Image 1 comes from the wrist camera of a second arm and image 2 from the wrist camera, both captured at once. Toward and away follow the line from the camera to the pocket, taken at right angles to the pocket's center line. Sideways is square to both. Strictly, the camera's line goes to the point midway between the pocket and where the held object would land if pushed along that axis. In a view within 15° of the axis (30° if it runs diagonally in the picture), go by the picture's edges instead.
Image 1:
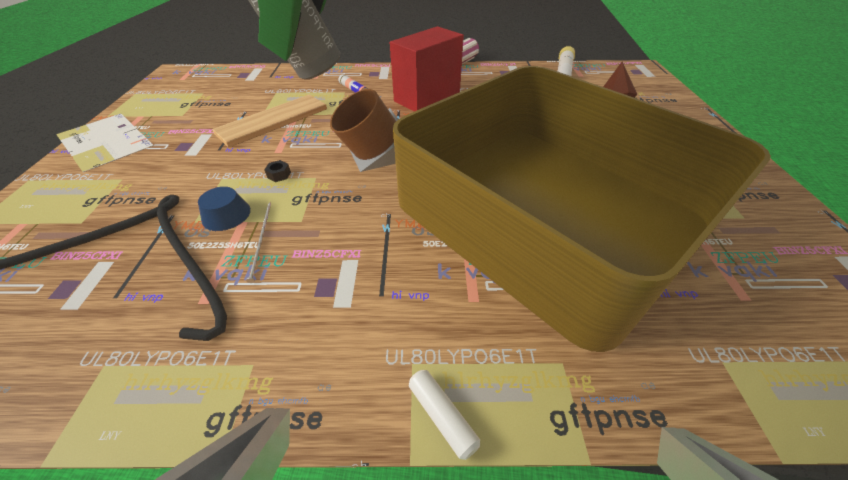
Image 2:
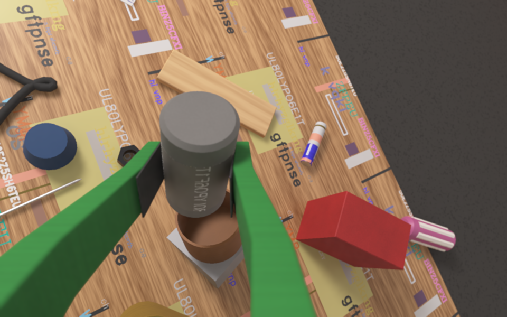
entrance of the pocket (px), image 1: [353, 110]
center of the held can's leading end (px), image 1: [321, 67]
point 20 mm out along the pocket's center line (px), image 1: [336, 89]
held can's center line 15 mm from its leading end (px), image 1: [307, 45]
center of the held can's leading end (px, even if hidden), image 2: [195, 192]
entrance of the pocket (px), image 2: [209, 214]
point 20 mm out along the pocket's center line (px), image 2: [205, 200]
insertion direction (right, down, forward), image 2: [0.00, 0.57, 0.82]
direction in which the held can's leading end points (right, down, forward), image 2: [-0.17, 0.56, 0.81]
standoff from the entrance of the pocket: 40.9 mm
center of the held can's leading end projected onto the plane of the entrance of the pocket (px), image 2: [204, 222]
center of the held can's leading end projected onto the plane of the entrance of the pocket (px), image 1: [356, 112]
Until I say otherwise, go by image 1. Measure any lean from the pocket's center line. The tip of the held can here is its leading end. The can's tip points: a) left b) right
a
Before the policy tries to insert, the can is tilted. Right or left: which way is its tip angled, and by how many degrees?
Left, 8.0 degrees
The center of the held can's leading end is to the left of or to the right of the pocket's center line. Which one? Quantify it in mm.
1.0 mm right
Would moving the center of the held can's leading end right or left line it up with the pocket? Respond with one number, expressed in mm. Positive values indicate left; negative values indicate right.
1.0
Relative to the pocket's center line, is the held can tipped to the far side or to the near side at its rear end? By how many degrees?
5.7° to the far side
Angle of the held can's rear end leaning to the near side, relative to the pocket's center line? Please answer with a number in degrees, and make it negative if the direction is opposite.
-5.7
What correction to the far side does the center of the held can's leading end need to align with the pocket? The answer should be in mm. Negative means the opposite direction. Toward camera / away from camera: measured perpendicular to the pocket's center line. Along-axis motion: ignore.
5.9
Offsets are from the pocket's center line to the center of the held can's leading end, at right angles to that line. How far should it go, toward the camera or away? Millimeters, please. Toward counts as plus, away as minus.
-5.9 mm
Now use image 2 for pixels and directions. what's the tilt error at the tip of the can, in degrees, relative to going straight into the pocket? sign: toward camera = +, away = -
-3.1°
